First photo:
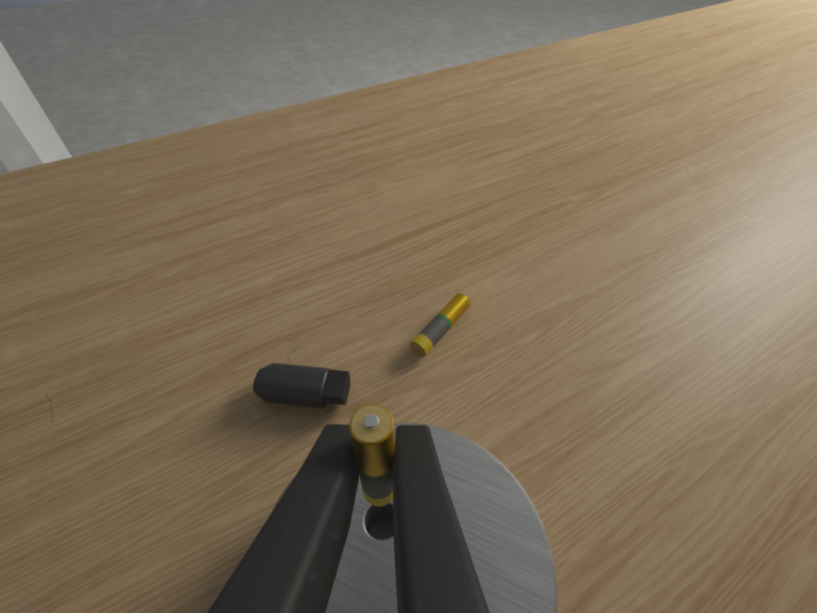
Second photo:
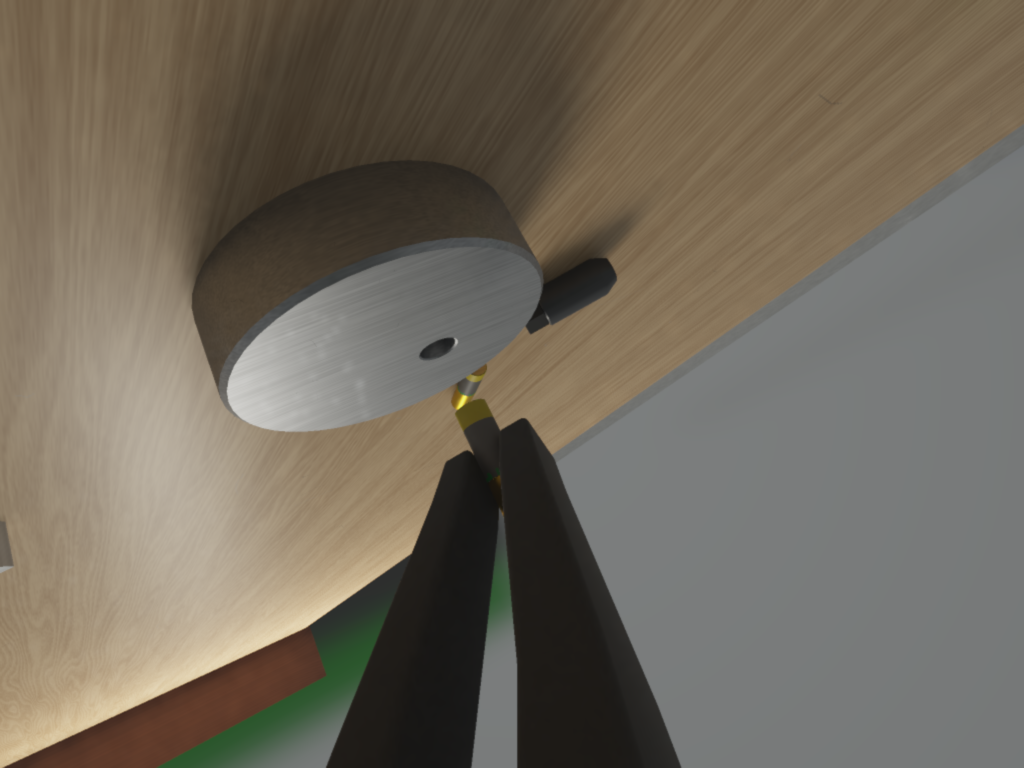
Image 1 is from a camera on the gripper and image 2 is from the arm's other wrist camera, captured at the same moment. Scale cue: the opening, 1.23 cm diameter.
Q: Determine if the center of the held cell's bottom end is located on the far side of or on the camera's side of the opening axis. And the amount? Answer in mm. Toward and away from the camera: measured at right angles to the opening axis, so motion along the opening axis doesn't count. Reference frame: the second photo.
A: 2.9 mm to the far side
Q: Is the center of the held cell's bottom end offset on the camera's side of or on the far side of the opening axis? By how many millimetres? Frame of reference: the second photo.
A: 2.9 mm to the far side
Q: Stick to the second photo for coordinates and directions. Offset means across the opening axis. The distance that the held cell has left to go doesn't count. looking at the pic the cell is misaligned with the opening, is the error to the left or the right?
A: to the right
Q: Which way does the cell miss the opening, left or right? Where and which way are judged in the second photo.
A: right
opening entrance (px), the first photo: (382, 519)
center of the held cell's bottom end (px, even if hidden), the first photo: (379, 489)
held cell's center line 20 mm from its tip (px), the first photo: (376, 463)
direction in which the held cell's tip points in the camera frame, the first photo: [0.00, 0.67, 0.74]
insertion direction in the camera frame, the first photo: [0.00, 0.67, 0.74]
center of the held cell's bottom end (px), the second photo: (469, 406)
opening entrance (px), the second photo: (438, 349)
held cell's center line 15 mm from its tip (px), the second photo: (490, 448)
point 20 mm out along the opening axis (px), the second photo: (464, 403)
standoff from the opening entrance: 20.7 mm
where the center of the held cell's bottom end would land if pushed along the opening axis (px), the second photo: (442, 351)
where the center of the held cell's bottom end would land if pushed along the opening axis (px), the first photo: (382, 510)
